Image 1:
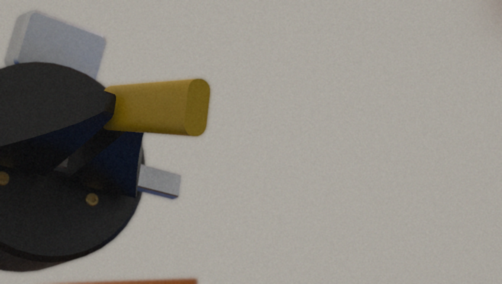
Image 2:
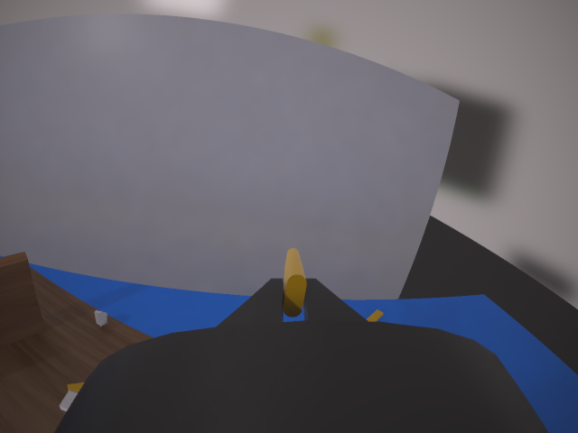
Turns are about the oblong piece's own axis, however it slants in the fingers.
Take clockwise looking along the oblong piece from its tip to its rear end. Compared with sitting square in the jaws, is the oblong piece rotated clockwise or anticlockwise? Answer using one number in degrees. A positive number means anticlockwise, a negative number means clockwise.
9.4

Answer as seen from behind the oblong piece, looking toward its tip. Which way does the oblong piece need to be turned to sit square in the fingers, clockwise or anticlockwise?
Anticlockwise

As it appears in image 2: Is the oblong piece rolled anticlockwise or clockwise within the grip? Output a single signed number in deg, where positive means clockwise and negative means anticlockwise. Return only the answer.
9.4

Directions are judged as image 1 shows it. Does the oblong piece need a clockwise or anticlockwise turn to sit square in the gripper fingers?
Clockwise
